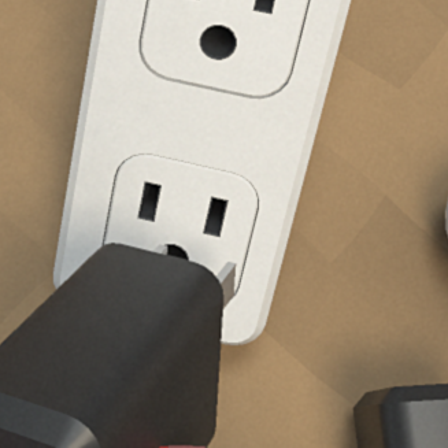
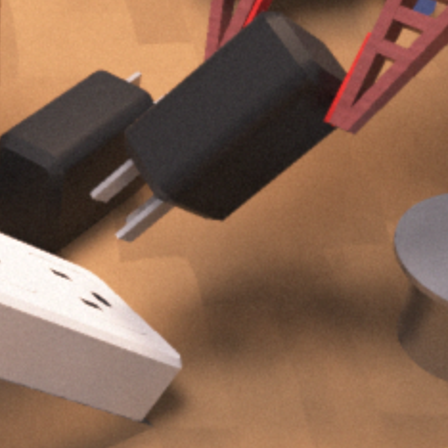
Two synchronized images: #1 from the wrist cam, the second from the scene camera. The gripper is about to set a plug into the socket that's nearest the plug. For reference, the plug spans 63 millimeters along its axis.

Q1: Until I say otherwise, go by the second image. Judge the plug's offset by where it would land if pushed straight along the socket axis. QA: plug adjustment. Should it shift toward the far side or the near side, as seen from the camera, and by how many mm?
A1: Near side, 4.2 mm
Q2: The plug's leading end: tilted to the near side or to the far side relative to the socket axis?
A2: far side
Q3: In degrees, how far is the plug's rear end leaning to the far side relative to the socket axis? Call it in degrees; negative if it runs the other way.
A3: -8
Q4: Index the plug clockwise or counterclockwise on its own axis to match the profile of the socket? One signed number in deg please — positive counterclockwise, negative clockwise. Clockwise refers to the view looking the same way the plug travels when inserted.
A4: -9
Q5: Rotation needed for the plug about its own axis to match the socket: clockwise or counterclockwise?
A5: clockwise
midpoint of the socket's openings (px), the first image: [177, 232]
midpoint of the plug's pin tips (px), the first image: [195, 294]
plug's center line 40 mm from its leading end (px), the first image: [92, 423]
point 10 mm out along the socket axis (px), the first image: [170, 258]
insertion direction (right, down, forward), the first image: [0.20, -0.38, 0.90]
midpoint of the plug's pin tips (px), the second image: [119, 222]
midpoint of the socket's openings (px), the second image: [87, 294]
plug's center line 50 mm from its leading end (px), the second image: [278, 89]
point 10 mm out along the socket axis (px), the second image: [111, 261]
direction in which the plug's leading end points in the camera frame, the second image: [-0.71, 0.60, 0.37]
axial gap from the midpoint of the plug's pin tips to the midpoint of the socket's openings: 18.2 mm
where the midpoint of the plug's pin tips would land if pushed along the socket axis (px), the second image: [76, 281]
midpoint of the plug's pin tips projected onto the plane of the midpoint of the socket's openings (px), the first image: [205, 243]
